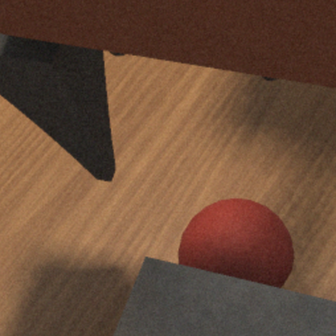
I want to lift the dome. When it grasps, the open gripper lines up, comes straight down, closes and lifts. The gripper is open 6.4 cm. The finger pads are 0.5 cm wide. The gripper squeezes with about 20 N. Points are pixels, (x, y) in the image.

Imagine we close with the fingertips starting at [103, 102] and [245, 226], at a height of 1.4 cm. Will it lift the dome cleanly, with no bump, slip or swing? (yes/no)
no
